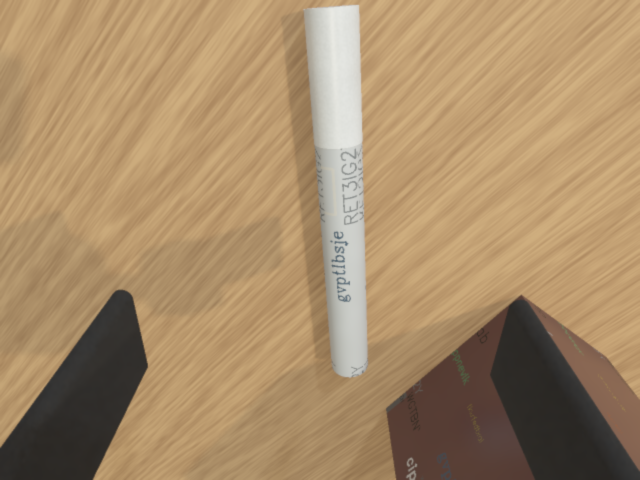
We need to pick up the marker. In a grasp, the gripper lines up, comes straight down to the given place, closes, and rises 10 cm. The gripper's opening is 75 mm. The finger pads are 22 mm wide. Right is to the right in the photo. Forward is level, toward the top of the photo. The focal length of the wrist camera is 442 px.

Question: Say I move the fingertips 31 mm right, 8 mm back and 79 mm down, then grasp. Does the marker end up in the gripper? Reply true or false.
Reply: true

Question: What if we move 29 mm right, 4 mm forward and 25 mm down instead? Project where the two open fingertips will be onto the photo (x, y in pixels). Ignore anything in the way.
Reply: (287, 257) and (583, 265)

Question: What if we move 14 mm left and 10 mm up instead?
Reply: (51, 365) and (444, 375)
